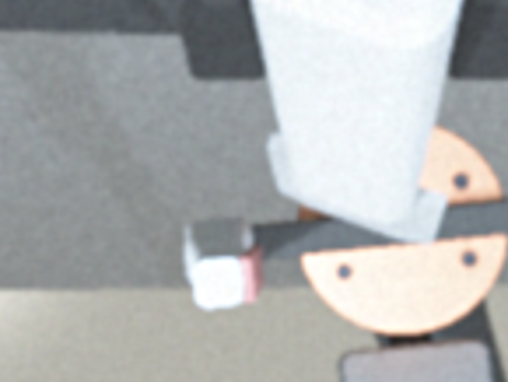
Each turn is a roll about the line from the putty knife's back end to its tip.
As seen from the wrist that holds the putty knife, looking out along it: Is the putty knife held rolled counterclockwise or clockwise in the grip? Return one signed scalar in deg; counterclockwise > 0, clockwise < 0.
-20

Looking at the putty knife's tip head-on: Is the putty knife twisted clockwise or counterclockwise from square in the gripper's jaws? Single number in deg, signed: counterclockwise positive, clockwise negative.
+20

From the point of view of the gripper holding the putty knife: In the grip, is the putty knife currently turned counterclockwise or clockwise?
clockwise

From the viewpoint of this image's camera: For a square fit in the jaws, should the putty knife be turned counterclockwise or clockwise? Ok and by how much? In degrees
counterclockwise, 20°
